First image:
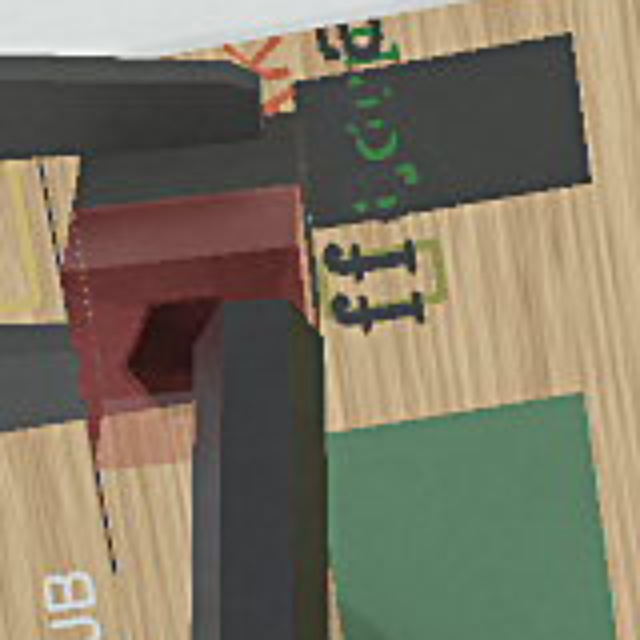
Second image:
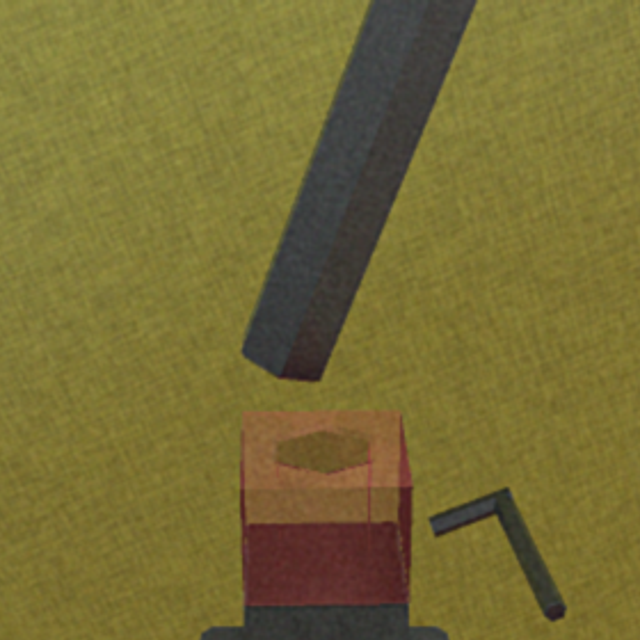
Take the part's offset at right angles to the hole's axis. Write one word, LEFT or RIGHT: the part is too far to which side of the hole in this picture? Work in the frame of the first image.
RIGHT
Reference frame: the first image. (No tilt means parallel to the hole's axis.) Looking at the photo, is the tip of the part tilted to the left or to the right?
To the left.
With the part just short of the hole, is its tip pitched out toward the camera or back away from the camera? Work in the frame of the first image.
Out toward the camera
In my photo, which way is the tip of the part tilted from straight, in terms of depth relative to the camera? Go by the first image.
Toward the camera
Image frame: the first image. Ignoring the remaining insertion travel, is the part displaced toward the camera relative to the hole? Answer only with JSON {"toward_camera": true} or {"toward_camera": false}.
{"toward_camera": true}
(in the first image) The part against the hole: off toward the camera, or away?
toward the camera
